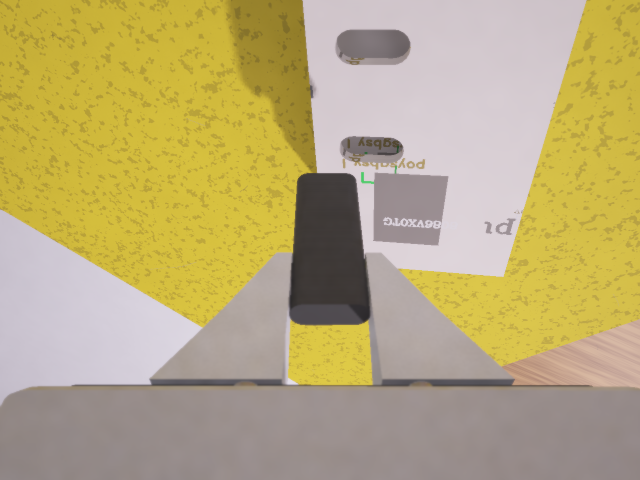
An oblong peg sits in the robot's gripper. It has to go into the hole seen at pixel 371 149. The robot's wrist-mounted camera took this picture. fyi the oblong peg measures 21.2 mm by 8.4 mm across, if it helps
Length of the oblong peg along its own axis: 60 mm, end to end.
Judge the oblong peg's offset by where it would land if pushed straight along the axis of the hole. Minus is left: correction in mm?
13.2 mm

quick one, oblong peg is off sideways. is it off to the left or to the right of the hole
to the left

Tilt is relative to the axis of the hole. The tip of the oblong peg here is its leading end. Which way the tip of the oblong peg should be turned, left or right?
It should be turned to the right.

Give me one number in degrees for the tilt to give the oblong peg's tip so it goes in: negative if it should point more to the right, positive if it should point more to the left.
-9°

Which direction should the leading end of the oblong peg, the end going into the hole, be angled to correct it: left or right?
right

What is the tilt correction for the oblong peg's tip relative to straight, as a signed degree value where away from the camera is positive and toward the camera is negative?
-5°

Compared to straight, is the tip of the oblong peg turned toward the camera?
No

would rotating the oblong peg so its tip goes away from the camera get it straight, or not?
no

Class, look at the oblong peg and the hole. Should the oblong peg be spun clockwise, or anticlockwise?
anticlockwise

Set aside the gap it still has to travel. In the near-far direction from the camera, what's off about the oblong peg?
It's too far from the camera.

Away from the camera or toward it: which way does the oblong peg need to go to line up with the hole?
toward

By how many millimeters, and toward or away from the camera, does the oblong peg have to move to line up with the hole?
4.9 mm toward the camera.
